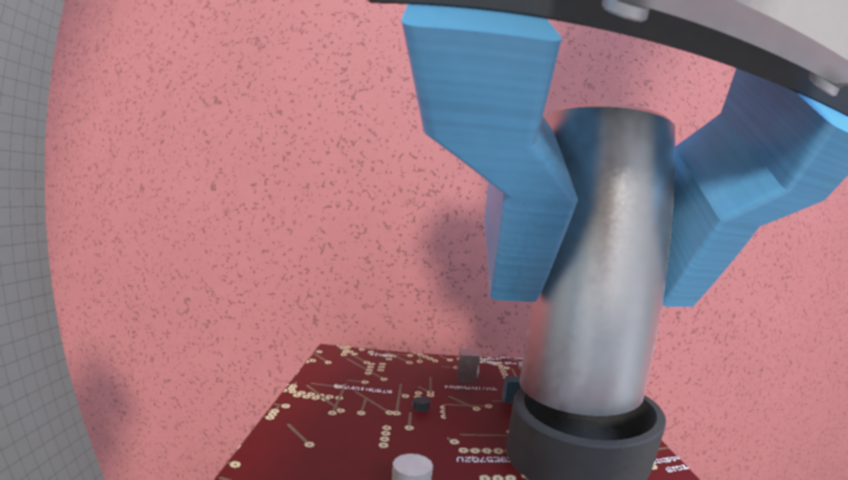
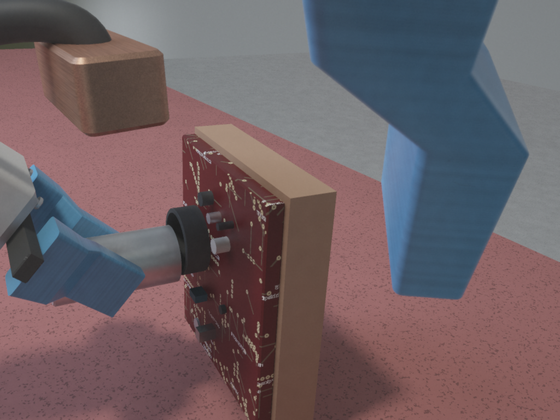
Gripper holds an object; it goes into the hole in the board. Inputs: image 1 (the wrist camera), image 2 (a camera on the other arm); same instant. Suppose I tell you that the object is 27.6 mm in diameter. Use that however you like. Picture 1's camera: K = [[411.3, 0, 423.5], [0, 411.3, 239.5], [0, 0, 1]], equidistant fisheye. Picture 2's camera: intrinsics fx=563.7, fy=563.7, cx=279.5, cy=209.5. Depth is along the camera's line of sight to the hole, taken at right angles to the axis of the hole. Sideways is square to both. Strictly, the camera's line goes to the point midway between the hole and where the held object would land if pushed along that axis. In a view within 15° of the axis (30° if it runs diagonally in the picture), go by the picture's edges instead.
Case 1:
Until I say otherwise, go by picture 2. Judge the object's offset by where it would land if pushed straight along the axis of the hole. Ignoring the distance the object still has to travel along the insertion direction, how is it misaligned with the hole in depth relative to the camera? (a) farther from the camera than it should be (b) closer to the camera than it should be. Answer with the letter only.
a
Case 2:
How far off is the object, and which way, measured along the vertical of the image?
5 mm toward the bottom
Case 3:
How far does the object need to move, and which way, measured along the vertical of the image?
5 mm toward the top
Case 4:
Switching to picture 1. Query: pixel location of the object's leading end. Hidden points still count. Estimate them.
[582, 386]
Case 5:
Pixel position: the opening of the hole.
[591, 405]
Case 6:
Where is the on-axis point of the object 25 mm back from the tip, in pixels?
[600, 272]
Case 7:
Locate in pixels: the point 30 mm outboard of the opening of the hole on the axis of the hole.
[615, 260]
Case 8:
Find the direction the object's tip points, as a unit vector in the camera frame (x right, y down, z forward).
[-0.07, 0.99, 0.07]
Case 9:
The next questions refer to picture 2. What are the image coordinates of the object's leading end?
[172, 253]
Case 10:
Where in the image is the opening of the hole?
[175, 241]
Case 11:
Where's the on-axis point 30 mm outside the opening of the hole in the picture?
[111, 252]
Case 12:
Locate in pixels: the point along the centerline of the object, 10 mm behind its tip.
[151, 257]
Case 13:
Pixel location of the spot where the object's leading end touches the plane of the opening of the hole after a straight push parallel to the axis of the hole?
[176, 252]
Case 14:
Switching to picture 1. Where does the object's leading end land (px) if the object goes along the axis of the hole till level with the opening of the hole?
[580, 394]
